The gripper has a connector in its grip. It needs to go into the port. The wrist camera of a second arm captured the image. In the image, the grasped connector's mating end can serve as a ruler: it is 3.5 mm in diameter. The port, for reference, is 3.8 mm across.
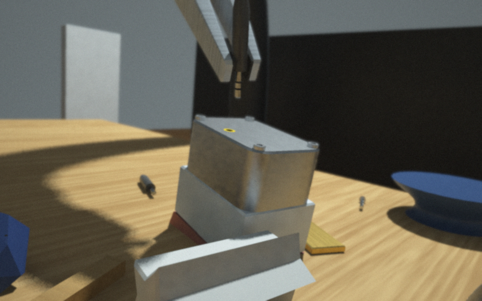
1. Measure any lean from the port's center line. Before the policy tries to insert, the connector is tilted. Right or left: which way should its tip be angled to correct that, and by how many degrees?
Left, 7 degrees
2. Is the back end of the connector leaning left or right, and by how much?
Left, 7°
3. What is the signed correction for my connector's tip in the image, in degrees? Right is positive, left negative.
-7°
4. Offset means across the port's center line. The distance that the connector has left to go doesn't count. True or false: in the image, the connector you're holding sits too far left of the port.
False
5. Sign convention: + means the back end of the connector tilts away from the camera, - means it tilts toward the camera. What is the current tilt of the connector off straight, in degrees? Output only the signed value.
-9
